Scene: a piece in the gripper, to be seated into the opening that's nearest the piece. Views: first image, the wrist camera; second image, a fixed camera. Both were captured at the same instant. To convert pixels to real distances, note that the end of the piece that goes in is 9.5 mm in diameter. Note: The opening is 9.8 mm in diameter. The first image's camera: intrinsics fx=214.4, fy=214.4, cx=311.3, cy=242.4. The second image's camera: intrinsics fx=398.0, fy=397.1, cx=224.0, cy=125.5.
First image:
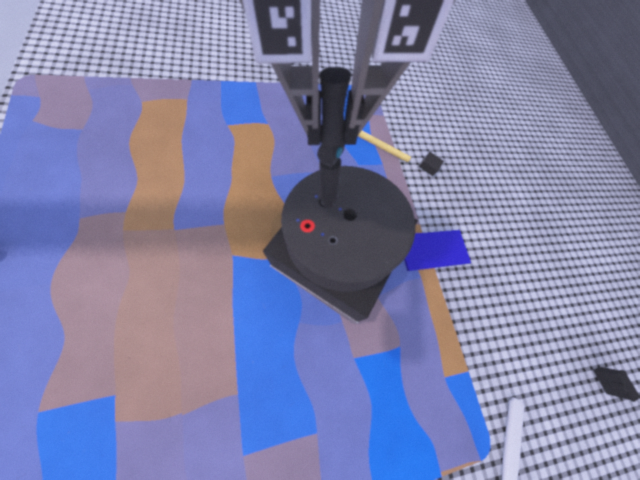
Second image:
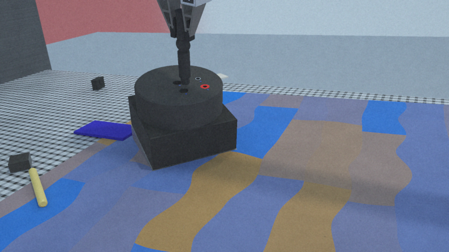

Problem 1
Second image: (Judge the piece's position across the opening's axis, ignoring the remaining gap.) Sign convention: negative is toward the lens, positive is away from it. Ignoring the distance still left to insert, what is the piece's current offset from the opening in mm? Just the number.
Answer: 5.0
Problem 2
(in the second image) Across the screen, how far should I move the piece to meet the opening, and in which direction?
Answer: 2.3 mm to the left
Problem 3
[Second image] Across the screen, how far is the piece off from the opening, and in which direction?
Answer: 2.3 mm to the right
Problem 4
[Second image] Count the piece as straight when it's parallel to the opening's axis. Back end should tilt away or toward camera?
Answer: away
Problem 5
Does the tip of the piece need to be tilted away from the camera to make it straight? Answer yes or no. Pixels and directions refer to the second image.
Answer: no
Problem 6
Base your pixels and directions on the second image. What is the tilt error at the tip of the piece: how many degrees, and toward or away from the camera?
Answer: 3° away from the camera
